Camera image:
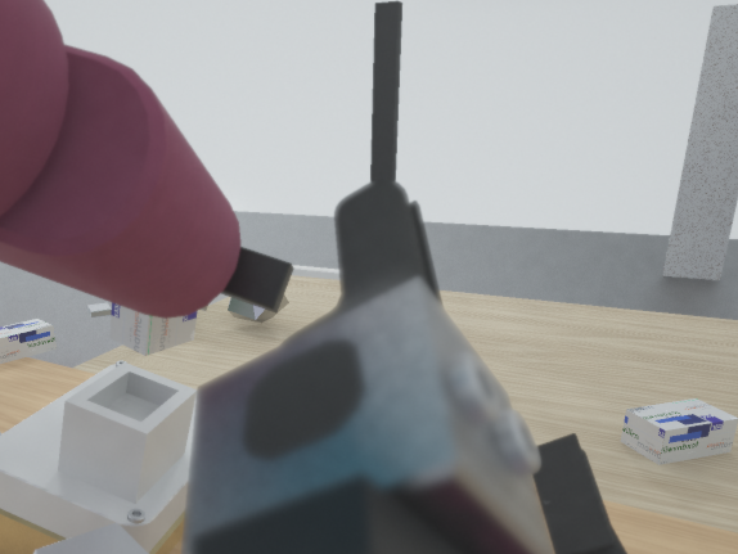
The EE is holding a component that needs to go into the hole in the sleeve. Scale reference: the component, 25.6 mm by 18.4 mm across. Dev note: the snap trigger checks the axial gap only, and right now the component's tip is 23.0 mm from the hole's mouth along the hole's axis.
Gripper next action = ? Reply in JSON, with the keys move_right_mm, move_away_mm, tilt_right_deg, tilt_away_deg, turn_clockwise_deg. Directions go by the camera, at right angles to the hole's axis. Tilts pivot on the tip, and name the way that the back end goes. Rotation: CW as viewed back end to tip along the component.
{"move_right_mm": -3.3, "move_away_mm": -3.4, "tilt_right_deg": 3, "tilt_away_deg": -2, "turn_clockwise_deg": -16}
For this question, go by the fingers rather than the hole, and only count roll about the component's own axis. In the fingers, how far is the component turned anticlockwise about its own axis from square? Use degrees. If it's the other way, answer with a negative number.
-16
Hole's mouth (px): (134, 395)
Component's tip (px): (152, 339)
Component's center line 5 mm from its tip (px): (153, 326)
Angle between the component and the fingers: 61°
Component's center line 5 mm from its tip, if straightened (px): (154, 327)
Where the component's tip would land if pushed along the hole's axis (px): (144, 392)
